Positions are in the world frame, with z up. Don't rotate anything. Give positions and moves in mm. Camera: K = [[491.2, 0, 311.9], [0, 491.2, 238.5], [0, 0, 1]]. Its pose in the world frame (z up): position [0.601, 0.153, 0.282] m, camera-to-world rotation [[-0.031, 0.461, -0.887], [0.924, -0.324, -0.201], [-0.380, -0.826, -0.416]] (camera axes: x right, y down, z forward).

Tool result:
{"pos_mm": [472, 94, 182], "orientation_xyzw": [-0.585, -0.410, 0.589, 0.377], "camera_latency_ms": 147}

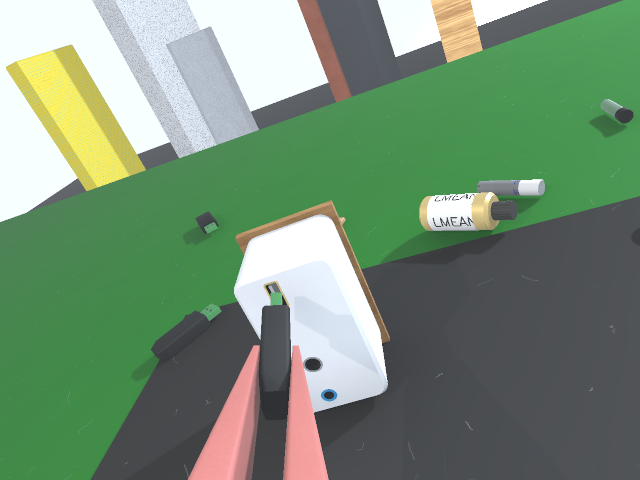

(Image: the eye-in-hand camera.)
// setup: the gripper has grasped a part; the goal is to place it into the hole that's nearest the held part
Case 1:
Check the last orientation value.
[-0.585, -0.410, 0.589, 0.377]
